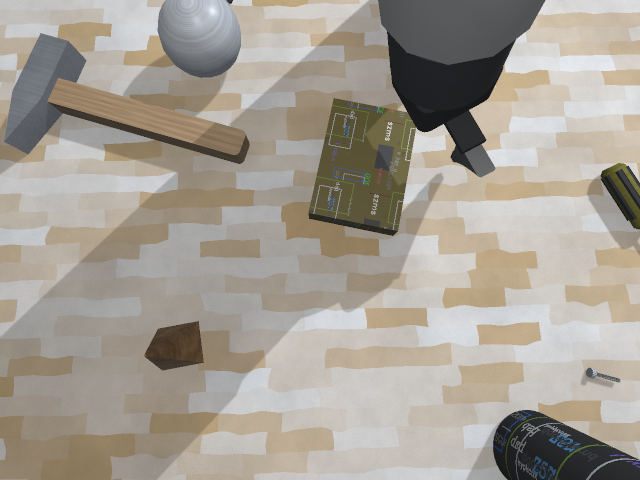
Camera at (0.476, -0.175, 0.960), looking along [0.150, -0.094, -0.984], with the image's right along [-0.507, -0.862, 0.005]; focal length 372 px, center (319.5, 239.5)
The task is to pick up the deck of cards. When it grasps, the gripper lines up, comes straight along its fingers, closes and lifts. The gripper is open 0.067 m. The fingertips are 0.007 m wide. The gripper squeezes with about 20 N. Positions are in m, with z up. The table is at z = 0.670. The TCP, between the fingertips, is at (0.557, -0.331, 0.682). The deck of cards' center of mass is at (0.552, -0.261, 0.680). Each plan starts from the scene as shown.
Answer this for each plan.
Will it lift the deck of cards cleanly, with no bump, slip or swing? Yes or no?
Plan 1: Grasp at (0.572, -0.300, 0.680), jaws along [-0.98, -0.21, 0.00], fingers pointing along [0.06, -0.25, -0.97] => No
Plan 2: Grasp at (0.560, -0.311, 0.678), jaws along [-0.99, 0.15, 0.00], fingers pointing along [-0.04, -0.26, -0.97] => No
